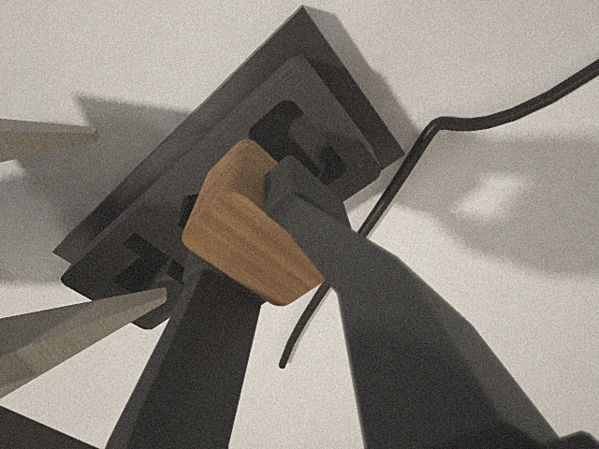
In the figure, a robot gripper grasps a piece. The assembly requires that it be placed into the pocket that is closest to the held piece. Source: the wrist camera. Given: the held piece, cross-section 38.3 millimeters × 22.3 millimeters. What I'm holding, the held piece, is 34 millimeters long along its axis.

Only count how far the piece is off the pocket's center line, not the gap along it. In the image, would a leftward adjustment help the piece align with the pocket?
No

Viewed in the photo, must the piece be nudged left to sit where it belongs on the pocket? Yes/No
No

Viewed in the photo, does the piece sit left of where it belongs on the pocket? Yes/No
Yes

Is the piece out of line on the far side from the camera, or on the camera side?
On the far side from the camera, 5.0 mm.

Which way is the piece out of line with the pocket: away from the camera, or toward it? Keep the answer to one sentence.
It is out of line away from the camera.

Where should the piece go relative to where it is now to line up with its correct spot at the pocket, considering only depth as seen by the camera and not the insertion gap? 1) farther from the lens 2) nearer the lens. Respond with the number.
2

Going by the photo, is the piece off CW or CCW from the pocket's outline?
It's off 3° CCW.

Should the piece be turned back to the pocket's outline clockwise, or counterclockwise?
clockwise

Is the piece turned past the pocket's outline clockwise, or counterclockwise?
counterclockwise
